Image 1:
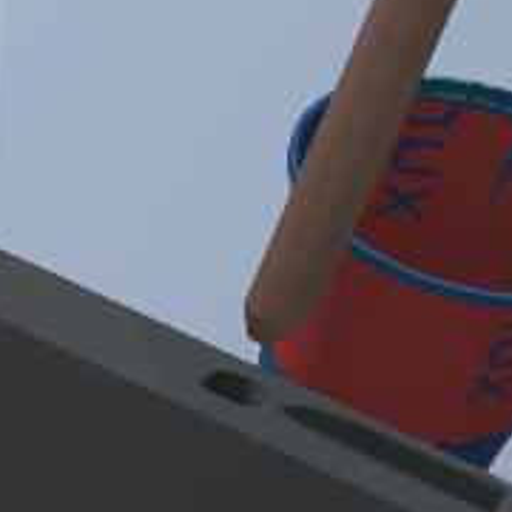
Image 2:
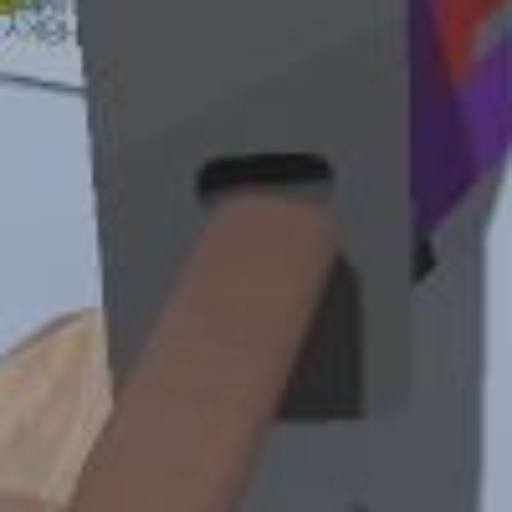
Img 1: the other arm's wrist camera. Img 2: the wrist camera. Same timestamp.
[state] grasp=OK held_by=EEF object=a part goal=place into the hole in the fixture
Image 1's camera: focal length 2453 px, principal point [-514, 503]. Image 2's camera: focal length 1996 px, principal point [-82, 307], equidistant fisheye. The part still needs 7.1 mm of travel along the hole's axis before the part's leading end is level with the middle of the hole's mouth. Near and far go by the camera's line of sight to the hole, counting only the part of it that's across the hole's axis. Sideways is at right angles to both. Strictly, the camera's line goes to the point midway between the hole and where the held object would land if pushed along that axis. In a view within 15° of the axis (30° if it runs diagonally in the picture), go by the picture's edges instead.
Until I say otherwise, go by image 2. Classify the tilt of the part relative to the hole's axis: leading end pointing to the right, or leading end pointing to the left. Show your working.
Leading end at [284, 213]
50 mm back along its center line: [171, 461]
If it were straight, that would be at [306, 460]
The difference has a component of 135.3 px to the left
At about 11.7 px/mm, that's 135.3 / 11.7 = 11.6 mm
Its tail end leans asin(11.6 / 50) = 13° that way, so its leading end points to the right
Final answer: right
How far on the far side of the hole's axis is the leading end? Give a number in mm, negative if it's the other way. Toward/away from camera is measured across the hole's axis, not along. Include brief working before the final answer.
Image 2: leading end at [284, 213], hole at [265, 184]
Image 1: leading end at [270, 332], hole at [237, 388]
Let g be the gap along the axis, d the offset away from image 2's camera, and s the offset to the right in image 2
s ≈ 1.7 mm
In image 2 it looks 3.2 mm out along the axis: 0.4 g + 0.91 d - 0.01 s = 3.2
In image 1 it looks 7.3 mm out along the axis: 0.98 g - 0.02 d + 0.21 s = 7.3
Solving: g = 7.1 mm, d = 0.4 mm
Final answer: 0.4
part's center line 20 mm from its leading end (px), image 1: [337, 177]
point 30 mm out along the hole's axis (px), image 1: [352, 146]
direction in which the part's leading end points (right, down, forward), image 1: [-0.20, 0.81, 0.55]
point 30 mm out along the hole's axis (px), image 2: [275, 310]
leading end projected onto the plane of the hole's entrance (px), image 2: [281, 186]
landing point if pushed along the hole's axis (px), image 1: [244, 387]
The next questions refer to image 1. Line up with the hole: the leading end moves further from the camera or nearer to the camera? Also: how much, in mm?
1.7 mm nearer
